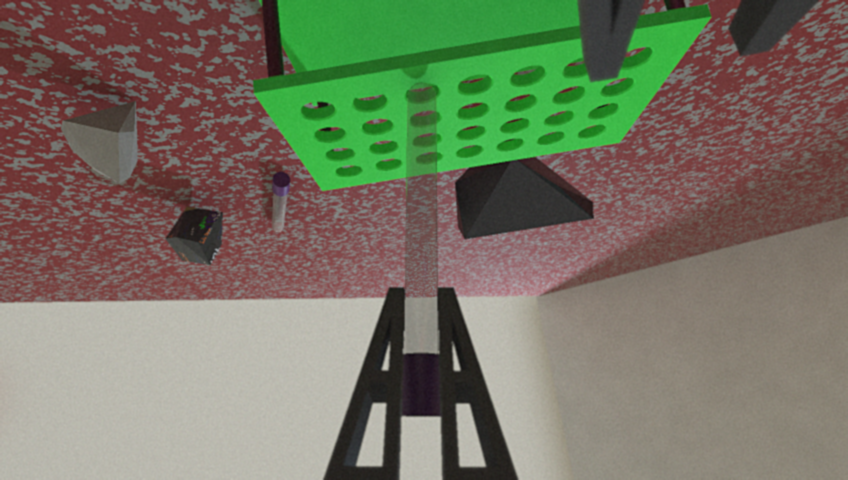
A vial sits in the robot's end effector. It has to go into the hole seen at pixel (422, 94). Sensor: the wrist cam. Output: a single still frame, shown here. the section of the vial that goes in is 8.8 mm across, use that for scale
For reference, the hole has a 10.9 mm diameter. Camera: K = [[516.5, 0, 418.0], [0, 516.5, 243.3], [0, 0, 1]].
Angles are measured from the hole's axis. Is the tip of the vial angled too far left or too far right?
Too far right
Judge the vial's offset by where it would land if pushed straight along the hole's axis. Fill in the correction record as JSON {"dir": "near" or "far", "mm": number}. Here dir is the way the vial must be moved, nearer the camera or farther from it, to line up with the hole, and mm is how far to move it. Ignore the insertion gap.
{"dir": "far", "mm": 7}
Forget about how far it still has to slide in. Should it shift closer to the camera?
No
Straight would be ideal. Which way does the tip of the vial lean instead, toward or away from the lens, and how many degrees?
Away from the lens, 4°
